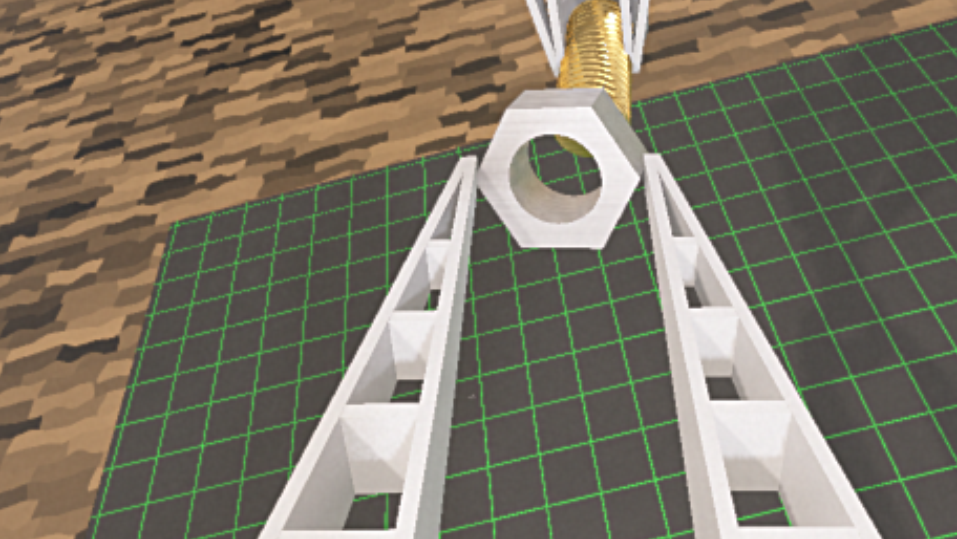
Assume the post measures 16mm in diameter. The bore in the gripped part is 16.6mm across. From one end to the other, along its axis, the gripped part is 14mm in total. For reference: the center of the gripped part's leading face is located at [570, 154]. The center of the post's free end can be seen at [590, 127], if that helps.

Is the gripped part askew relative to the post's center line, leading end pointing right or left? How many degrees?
right, 8.9 degrees
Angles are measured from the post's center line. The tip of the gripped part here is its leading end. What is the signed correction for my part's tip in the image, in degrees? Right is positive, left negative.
-8.9°
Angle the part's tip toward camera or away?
toward
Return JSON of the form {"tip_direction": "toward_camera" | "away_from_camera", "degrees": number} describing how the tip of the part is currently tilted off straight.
{"tip_direction": "away_from_camera", "degrees": 16.7}
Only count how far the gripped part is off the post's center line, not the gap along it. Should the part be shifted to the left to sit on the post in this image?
No
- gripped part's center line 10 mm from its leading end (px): [559, 172]
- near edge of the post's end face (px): [593, 97]
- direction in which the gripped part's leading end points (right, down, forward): [0.23, -0.26, 0.94]
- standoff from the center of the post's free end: 8.7 mm
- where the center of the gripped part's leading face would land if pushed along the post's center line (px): [573, 128]
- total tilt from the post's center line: 18.8 degrees
